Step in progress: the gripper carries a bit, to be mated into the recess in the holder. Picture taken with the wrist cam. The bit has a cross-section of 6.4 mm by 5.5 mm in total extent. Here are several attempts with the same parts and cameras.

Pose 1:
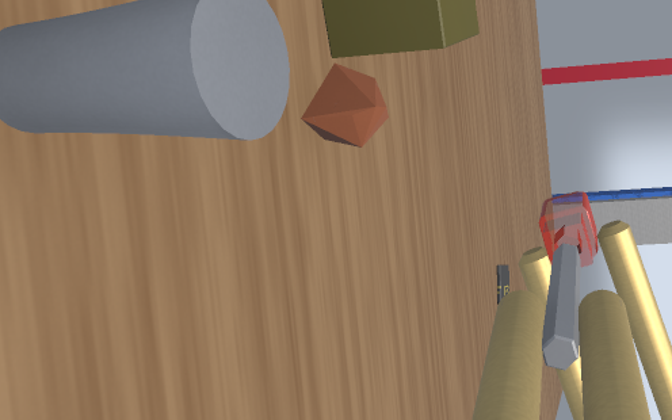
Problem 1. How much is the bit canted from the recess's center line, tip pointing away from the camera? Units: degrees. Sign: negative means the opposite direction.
0
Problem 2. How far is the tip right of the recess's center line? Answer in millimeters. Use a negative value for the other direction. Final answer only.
-0.1
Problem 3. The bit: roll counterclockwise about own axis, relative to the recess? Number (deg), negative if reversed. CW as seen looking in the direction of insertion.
0
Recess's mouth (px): [567, 248]
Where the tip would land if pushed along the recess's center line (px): [567, 248]

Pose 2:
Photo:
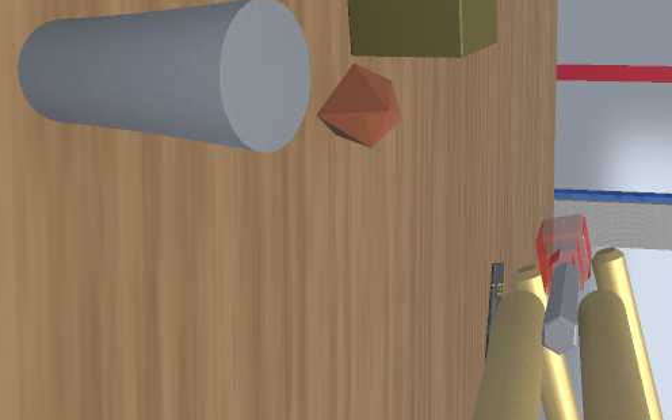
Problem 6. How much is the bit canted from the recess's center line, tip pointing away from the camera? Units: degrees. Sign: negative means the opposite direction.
10
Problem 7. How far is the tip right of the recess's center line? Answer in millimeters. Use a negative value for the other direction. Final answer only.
1.6
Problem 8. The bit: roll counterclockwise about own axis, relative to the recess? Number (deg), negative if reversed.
-10
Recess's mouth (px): [560, 272]
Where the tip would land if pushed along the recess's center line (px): [568, 262]

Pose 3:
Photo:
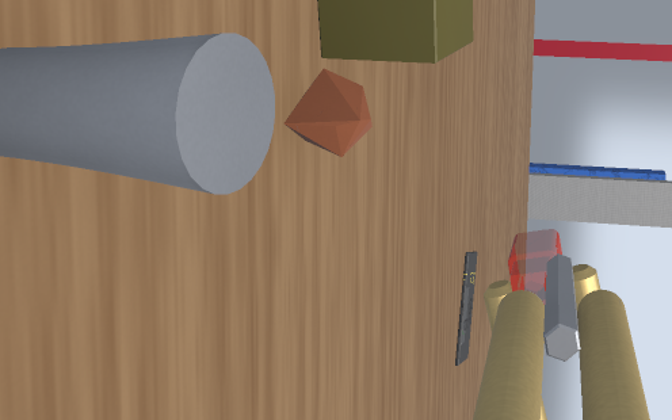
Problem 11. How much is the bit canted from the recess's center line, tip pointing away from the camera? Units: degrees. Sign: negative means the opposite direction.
9
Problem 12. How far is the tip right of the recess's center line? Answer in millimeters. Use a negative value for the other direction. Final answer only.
5.6
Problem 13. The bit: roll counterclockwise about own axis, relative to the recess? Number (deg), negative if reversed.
1
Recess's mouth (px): [532, 293]
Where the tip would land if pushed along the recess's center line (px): [560, 257]
